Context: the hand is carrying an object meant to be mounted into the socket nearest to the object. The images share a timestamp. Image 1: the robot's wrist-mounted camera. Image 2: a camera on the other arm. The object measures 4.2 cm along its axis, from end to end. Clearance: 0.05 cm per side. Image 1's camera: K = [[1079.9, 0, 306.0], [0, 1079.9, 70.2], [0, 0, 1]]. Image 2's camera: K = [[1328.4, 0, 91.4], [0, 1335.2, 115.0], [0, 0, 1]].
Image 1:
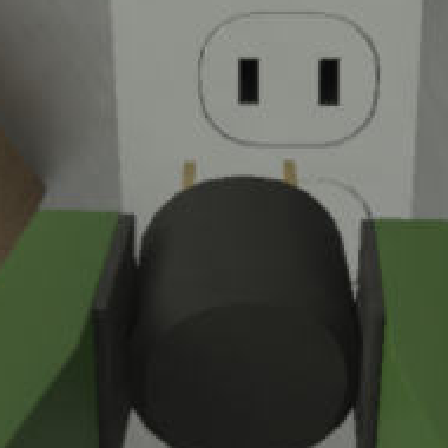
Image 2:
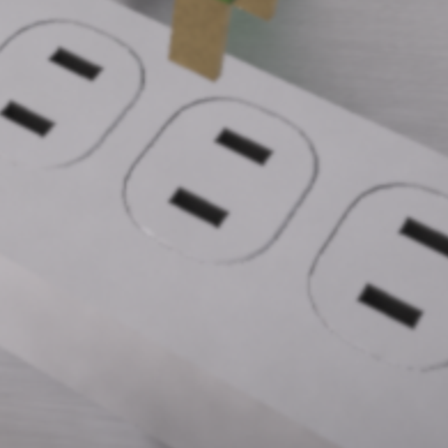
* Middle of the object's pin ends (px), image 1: [239, 181]
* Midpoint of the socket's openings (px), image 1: [289, 81]
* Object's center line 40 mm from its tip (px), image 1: [245, 372]
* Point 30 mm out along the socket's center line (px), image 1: [287, 165]
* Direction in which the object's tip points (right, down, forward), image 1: [-0.07, -0.36, 0.93]
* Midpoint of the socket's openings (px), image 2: [221, 176]
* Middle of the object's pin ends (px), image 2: [222, 39]
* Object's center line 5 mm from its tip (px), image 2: [226, 7]
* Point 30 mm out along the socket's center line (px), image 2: [240, 26]
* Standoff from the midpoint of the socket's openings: 33.5 mm
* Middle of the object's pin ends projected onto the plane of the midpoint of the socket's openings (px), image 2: [203, 208]
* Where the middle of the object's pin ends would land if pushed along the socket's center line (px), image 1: [250, 85]

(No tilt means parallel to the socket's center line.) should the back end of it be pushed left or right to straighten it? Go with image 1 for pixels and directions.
left

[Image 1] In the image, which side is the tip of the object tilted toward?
Left

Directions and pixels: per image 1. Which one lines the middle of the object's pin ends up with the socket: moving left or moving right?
Right

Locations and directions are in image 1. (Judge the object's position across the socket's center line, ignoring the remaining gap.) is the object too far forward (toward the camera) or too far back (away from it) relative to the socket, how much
too far back, 1.0 mm
